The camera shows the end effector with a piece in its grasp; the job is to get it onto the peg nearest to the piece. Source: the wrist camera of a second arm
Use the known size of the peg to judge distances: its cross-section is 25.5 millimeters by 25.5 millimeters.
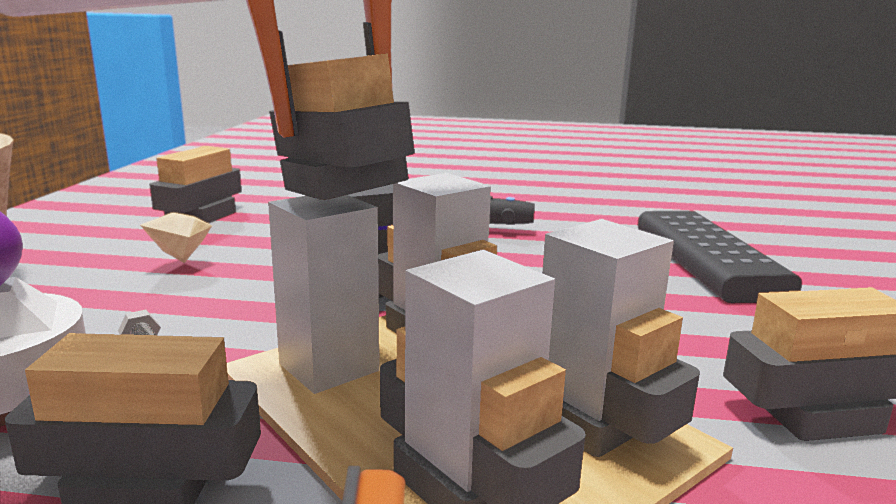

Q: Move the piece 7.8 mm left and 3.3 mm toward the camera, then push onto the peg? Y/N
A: No. Tilt the piece's tail end 7° right and 4° toward the camera, pivoting on its lower end. Twist it 4° counterclockwise, as seen from its tail end. Then make that move, and slide it straight on.

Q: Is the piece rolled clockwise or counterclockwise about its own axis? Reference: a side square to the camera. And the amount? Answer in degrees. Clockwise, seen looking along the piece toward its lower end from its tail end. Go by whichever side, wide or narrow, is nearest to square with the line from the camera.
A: Counterclockwise, 26°

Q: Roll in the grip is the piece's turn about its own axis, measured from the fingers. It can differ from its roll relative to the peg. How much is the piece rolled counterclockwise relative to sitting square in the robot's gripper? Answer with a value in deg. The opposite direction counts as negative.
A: 16
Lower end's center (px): (346, 184)
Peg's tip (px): (322, 204)
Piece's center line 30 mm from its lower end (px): (331, 91)
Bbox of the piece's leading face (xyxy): [282, 171, 411, 200]
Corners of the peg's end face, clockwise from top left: (267, 201), (336, 190), (377, 207), (305, 220)
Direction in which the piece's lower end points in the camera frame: [0.11, 0.95, 0.29]
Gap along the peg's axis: 5.5 mm
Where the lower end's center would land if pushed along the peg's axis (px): (346, 201)
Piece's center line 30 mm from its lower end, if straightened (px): (343, 90)
